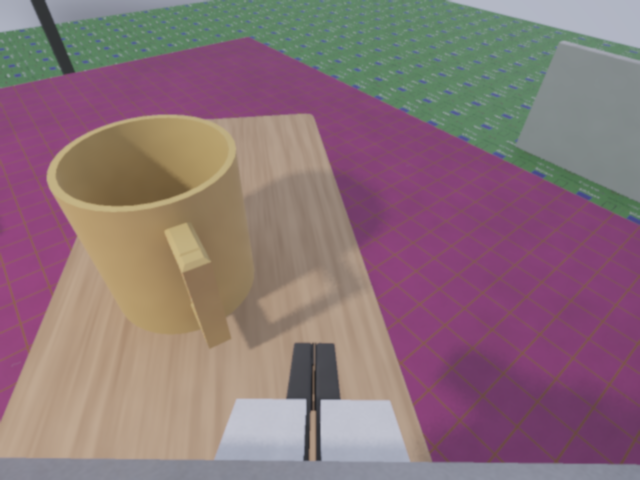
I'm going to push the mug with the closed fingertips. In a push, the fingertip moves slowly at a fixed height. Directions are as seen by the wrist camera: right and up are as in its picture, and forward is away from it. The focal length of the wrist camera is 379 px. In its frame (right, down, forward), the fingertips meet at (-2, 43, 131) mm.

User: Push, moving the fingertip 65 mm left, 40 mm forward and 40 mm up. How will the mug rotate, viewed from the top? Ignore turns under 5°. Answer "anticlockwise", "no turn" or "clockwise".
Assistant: clockwise

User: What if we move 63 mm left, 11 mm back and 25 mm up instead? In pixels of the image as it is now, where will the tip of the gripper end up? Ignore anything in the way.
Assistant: (114, 298)

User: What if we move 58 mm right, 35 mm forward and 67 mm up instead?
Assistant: (446, 184)

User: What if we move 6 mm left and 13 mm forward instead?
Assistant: (299, 352)
